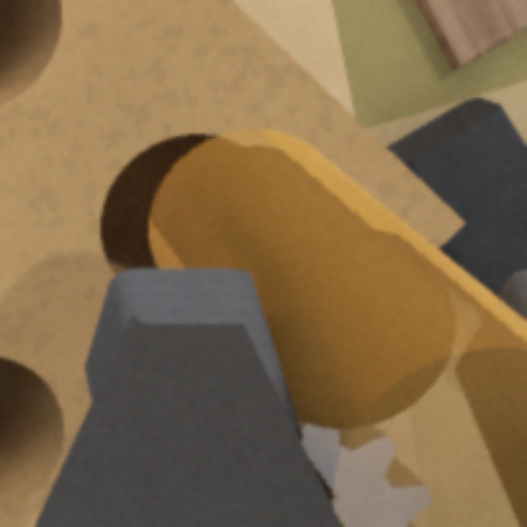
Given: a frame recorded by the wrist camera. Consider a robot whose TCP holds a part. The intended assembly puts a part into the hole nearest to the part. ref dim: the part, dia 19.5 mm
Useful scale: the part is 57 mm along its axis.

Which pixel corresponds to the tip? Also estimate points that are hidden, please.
(243, 218)
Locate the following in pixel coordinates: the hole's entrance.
(189, 222)
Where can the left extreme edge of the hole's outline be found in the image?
(100, 221)
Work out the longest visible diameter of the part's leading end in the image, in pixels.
178
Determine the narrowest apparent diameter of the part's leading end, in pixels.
156
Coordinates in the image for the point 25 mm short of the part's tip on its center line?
(323, 306)
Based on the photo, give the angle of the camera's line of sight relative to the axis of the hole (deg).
22.2
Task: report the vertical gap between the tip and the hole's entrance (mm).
16.3
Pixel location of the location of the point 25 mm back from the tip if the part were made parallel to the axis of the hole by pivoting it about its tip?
(340, 286)
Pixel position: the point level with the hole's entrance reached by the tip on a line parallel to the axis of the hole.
(194, 184)
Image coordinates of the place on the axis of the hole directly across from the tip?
(237, 259)
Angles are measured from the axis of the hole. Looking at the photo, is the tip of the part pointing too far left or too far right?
It's pointing too far right.
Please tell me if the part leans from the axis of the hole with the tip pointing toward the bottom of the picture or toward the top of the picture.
Up
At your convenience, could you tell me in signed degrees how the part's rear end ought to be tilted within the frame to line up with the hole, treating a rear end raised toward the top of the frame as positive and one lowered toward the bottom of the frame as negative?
+4.2°
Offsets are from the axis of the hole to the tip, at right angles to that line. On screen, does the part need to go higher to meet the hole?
No
